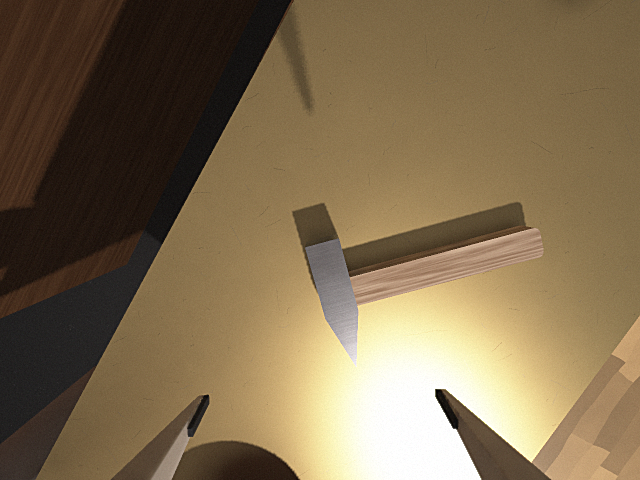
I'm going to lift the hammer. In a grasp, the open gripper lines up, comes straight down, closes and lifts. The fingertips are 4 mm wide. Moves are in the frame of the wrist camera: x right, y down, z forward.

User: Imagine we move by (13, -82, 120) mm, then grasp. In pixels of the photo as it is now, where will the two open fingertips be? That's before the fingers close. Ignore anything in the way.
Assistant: (272, 226) and (404, 222)

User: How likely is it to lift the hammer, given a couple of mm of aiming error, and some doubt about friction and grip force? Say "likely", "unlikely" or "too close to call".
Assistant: unlikely

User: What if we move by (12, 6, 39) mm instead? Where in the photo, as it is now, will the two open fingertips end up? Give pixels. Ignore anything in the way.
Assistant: (251, 379) and (434, 374)

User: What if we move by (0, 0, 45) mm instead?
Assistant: (232, 365) and (410, 360)

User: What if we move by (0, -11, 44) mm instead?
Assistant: (232, 346) and (411, 341)

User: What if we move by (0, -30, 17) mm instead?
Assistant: (218, 324) and (423, 318)
